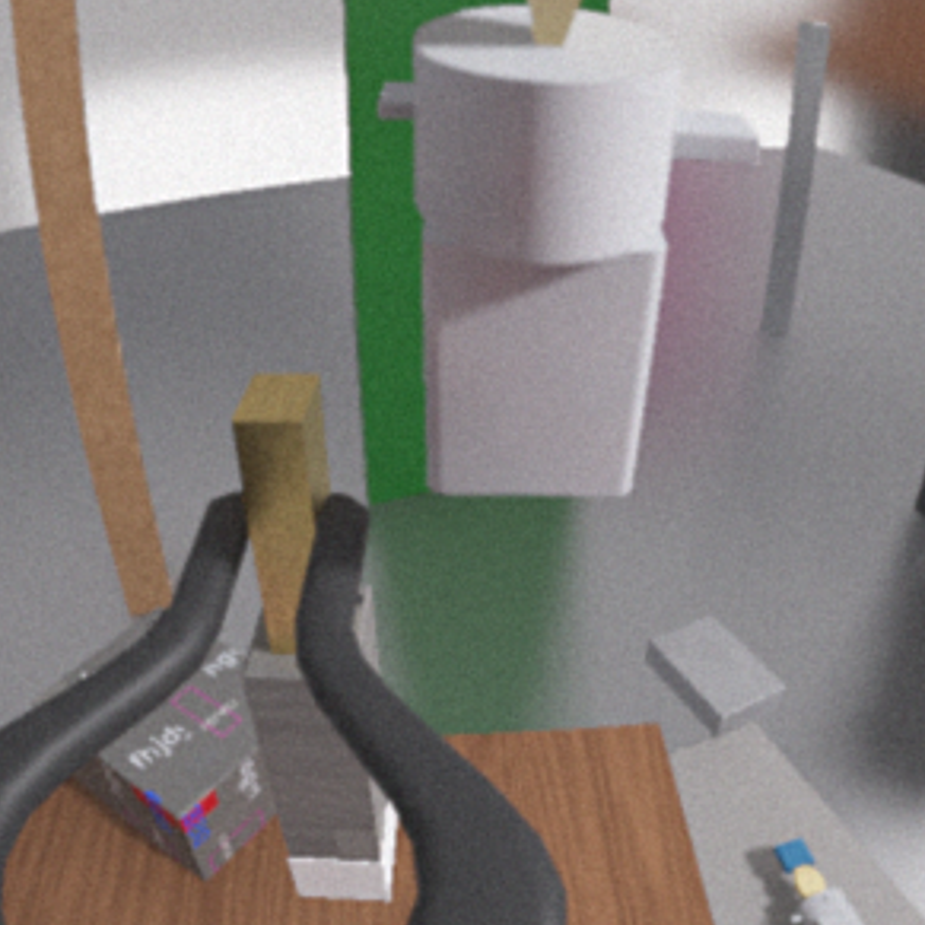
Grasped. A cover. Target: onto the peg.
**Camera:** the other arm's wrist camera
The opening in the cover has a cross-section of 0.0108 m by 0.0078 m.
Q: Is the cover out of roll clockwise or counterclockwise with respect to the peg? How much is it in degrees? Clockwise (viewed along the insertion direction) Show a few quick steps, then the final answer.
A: Across its leading end, its midline runs from (432, 422) to (617, 425)
Matched to the peg, that would run from (432, 422) to (618, 426)
So it's rolled about 1° counterclockwise
So: Counterclockwise, 1°

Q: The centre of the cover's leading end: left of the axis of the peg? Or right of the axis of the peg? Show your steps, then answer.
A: Leading end at (525, 424), peg at (277, 395)
Gap along the axis ≈ 1.9 mm
Pushed straight on, it lands at (525, 442)
Its miss has a component of 246.4 px right
Scale that way ≈ 10.44 px/mm
Offset = 246.4 / 10.44 = 23.6 mm
So: Right

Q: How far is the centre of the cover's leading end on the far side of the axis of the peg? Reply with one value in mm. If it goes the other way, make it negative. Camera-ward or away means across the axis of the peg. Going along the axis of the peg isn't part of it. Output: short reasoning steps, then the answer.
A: Leading end at (525, 424), peg at (277, 395)
Gap along the axis ≈ 1.9 mm
Pushed straight on, it lands at (525, 442)
Its miss has a component of 58.8 px closer to the camera
Scale that way ≈ 5.17 px/mm
Offset = 58.8 / 5.17 = 11.4 mm
So: -11.4

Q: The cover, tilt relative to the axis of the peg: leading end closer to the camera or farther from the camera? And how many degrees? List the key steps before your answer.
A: If it were straight, the cover would be seen about 60° from end-on
It's seen about 53° from end-on
Its rear end leans 60 - 53 = 7° closer to the camera, so its leading end points farther from the camera
So: Farther, 7°
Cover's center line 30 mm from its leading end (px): (544, 98)
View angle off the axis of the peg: 62°
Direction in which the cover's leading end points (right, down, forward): [-0.03, 0.77, 0.64]
